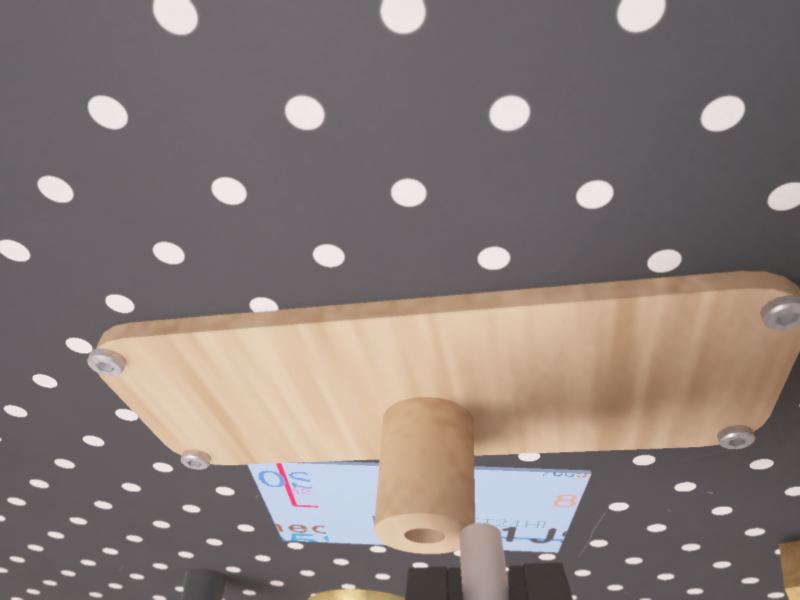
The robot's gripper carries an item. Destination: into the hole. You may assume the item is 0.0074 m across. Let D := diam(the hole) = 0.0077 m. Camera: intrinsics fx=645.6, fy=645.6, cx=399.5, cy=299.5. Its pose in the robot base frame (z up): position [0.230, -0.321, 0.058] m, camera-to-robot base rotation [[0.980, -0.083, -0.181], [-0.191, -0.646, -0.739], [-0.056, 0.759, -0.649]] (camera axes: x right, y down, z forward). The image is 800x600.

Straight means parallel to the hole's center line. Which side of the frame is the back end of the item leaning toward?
Right

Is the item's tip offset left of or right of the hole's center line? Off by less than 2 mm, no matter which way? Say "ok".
right

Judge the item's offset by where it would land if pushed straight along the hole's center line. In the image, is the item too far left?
No

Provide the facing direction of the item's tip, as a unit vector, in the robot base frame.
[-0.08, -0.26, -0.96]

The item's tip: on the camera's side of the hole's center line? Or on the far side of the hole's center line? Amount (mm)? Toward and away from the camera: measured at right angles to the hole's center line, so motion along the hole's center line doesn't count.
6.9 mm to the camera's side

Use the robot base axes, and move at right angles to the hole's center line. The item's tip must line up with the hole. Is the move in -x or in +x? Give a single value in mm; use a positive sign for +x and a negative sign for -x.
-10.9

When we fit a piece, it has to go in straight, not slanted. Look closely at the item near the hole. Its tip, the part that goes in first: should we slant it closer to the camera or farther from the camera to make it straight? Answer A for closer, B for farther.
A

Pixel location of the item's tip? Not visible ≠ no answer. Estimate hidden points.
(480, 536)

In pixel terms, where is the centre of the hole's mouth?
(424, 536)

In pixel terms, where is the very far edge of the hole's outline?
(425, 543)

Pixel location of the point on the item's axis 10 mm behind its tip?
(485, 589)

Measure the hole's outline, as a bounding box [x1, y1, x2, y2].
[404, 528, 445, 543]

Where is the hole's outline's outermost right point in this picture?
(445, 536)

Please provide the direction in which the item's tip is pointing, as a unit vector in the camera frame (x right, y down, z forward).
[0.02, -0.56, 0.83]

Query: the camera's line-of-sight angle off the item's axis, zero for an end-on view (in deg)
54

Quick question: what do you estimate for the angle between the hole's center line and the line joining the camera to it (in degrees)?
69

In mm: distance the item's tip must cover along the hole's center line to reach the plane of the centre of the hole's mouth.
2.3 mm

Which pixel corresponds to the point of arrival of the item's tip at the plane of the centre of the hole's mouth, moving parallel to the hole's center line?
(480, 523)
